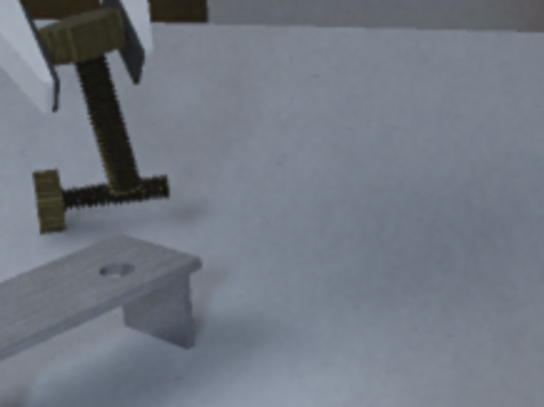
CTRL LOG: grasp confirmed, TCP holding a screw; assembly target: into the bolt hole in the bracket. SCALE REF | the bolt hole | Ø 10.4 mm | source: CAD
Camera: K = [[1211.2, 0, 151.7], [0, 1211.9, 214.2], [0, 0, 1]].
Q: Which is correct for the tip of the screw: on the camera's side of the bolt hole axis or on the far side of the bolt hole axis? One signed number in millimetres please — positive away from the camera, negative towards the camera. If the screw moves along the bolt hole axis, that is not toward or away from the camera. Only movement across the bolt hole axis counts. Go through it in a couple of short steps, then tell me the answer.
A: Tip at (126, 189), bolt hole at (117, 269)
Gap along the axis ≈ 20.3 mm
Pushed straight in, it lands at (133, 254)
Its miss has a component of 13.7 px away from the camera
Scale that way ≈ 1.28 px/mm
Offset = 13.7 / 1.28 = 10.7 mm
=> 10.7
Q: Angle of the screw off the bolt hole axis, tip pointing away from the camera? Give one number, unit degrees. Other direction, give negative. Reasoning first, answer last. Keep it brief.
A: If it were straight, the screw would be seen about 72° from end-on
It's seen about 75° from end-on
Its rear end leans 75 - 72 = 3° away from the camera, so its tip points towards the camera
=> -3
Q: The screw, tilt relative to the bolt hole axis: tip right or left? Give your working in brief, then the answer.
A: Tip at (126, 189)
50 mm back along its center line: (79, 22)
If it were straight, that would be at (109, 17)
The difference has a component of 30.7 px left
At about 3.62 px/mm, that's 30.7 / 3.62 = 8.5 mm
Its rear end leans asin(8.5 / 50) = 10° that way, so its tip points right
=> Right
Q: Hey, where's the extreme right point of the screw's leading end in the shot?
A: (142, 185)
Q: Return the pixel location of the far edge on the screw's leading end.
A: (126, 185)
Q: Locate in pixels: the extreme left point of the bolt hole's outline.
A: (99, 271)
